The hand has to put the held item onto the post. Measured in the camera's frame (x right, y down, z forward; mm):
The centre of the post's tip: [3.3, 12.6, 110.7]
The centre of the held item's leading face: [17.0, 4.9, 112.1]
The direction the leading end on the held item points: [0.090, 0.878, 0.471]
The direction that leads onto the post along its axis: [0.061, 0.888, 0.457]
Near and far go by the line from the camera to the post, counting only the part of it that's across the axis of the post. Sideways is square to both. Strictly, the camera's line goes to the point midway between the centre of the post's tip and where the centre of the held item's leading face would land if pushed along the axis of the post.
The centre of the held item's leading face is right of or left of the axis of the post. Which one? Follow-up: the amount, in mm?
13.7 mm right
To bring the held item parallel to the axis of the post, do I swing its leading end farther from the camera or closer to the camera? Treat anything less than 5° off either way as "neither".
neither
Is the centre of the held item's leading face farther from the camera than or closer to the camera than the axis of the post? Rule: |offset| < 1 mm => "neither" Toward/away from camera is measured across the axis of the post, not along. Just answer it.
farther
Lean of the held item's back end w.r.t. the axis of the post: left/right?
left
